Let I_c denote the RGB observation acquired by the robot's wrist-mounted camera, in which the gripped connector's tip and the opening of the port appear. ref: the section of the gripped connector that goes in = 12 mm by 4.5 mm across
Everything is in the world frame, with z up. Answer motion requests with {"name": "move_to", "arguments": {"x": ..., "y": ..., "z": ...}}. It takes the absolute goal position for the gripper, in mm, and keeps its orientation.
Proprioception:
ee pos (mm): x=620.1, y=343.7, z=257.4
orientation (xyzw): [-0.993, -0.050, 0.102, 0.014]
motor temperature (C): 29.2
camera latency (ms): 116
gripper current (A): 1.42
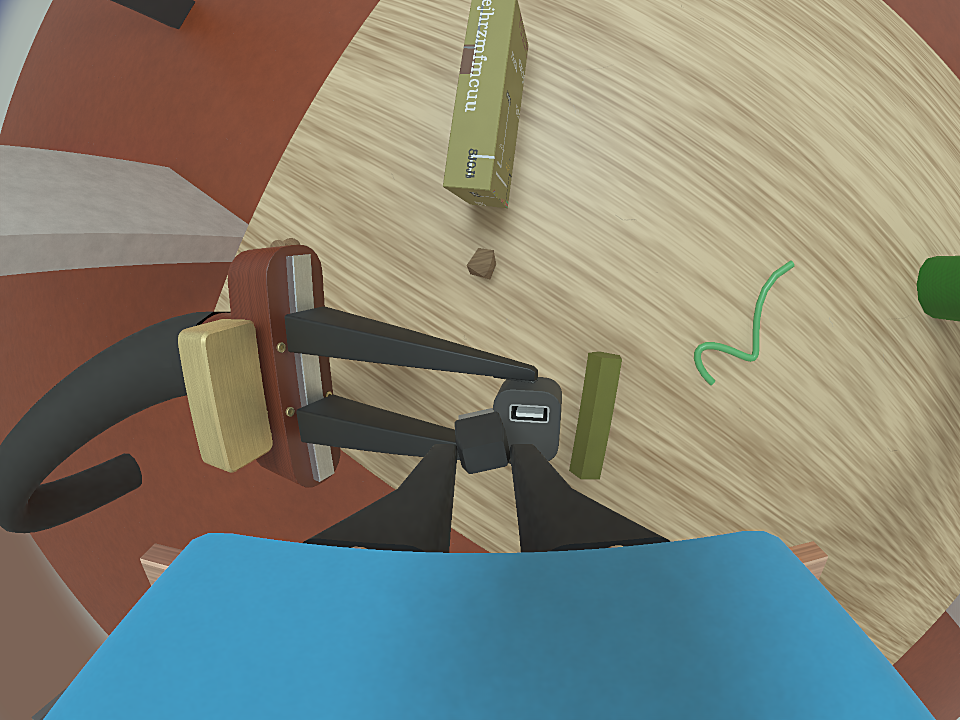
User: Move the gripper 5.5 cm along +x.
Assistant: {"name": "move_to", "arguments": {"x": 675.1, "y": 343.7, "z": 257.4}}
